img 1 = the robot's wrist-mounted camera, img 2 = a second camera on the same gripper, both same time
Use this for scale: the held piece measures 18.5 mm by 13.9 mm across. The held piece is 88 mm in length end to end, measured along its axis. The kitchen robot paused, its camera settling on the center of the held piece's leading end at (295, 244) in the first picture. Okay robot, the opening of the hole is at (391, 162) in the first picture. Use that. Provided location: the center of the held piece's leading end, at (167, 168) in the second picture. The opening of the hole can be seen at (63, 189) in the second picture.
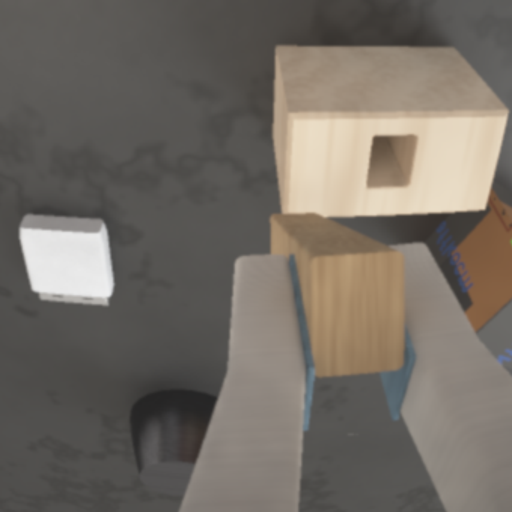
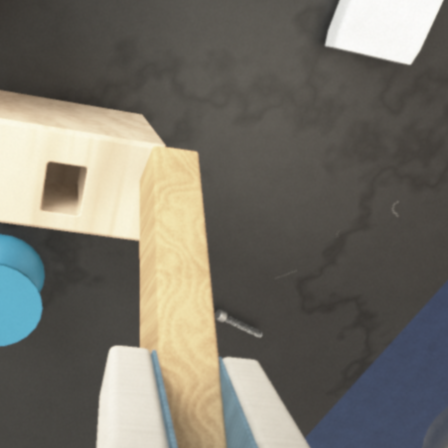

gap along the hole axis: 15.7 mm
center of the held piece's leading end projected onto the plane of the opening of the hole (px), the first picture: (290, 212)
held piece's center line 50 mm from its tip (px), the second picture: (174, 323)
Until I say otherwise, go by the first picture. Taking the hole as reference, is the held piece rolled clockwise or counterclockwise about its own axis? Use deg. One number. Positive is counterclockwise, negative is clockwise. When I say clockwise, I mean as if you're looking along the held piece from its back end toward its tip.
1
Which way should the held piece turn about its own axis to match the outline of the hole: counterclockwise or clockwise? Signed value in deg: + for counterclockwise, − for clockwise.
-1
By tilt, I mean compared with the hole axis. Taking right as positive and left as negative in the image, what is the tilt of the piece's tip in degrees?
-10°
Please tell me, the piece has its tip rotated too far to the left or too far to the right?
Too far to the left.
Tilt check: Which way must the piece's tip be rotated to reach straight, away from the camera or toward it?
The tip must be rotated 32° toward the camera.
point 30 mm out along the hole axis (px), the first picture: (416, 222)
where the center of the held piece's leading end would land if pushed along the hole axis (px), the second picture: (157, 154)
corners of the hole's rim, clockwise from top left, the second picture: (47, 161), (88, 167), (79, 216), (40, 211)
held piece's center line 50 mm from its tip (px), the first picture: (320, 273)
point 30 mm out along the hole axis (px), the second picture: (63, 226)
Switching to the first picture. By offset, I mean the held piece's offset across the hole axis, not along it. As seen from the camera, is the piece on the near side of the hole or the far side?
far
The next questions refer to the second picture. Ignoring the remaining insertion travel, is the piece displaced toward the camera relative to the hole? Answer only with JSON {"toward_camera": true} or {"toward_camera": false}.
{"toward_camera": true}
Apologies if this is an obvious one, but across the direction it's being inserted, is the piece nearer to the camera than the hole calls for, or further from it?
nearer
